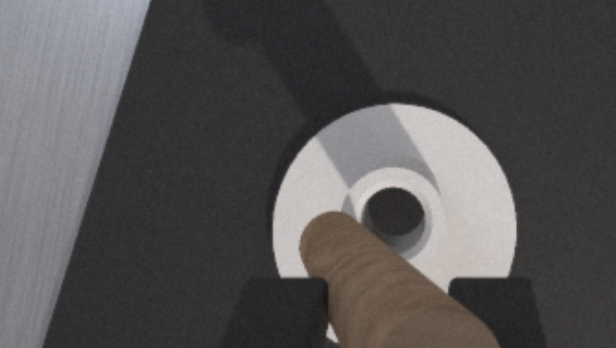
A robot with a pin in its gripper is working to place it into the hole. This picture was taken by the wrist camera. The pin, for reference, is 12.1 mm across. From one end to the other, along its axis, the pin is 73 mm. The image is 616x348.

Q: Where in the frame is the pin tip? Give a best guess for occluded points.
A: x=332, y=244

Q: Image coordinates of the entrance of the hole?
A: x=392, y=221

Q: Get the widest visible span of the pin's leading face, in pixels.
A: 70 px

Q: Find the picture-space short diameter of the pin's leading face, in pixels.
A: 64 px

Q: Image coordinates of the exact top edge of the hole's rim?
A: x=392, y=187

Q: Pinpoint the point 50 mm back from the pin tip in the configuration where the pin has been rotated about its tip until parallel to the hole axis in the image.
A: x=277, y=324

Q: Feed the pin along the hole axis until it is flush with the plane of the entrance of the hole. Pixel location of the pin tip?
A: x=333, y=243

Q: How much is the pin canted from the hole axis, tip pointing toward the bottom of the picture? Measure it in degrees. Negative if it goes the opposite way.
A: +1

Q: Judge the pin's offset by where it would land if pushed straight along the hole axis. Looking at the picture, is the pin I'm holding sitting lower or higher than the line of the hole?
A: lower

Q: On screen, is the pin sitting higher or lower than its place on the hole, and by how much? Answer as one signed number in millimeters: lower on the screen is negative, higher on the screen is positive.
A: -4 mm

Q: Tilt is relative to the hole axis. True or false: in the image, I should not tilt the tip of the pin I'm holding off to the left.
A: True

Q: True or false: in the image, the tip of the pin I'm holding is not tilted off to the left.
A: False
